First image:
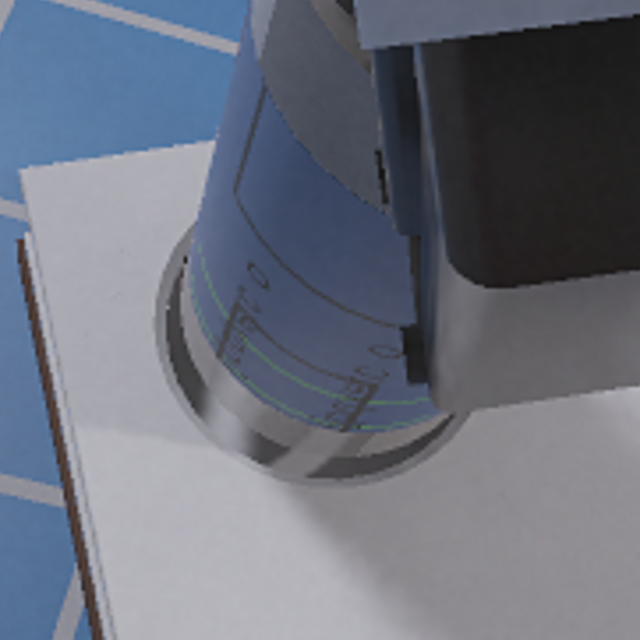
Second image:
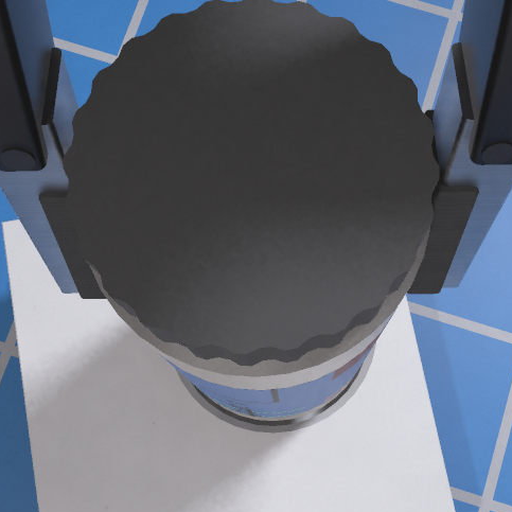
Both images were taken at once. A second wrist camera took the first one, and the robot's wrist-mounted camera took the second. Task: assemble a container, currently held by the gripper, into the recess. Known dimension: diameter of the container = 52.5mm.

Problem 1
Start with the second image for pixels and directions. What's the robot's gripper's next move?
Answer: Tilt the container's rear end 2° right, pivoting on its leading end. Then guide it straight in.

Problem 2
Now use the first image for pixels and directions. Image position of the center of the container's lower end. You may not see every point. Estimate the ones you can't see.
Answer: (336, 308)

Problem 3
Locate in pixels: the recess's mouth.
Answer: (328, 321)

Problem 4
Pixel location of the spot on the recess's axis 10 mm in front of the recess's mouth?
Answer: (338, 298)

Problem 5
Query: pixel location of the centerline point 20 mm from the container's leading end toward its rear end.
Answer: (361, 262)

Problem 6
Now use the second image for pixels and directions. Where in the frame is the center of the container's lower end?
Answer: (272, 325)

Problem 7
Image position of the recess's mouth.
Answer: (272, 327)

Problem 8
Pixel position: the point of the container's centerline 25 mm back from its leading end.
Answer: (269, 307)

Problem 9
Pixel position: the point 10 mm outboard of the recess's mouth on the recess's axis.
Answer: (272, 320)

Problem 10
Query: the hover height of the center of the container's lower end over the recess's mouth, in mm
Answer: 5

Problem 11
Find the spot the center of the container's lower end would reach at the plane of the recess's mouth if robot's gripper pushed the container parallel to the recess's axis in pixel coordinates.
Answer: (272, 328)

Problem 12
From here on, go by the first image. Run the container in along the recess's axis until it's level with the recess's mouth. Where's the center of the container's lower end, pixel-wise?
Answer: (331, 321)

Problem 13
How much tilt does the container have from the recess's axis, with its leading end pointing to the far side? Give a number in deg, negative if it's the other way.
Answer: 1

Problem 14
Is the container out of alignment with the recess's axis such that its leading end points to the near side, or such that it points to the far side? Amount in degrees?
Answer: 1° to the far side
